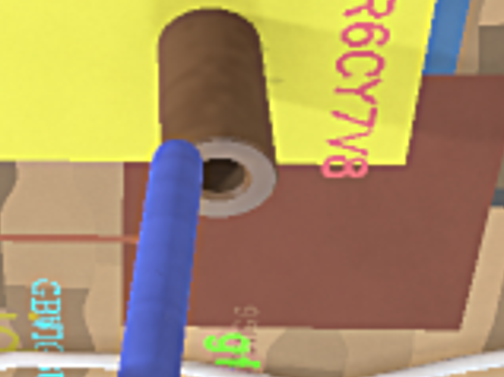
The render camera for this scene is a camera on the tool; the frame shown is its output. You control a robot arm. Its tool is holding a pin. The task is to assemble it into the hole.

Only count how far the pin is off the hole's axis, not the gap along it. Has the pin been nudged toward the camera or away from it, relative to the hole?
Toward it
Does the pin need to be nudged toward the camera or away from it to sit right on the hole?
Away from it
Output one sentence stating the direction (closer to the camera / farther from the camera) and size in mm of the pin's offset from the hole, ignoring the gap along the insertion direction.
The pin is 9.6 mm closer to the camera.
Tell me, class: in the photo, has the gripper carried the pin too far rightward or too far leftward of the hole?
It has carried it too far leftward.
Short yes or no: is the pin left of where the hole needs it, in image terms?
Yes
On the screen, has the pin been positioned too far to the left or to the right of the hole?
It has been positioned too far to the left.
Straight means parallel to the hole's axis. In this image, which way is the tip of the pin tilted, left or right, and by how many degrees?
Right, 8 degrees
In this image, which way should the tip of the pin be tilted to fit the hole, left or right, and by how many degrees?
Left, 8 degrees
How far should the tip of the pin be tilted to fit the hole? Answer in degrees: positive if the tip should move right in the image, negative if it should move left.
-8°
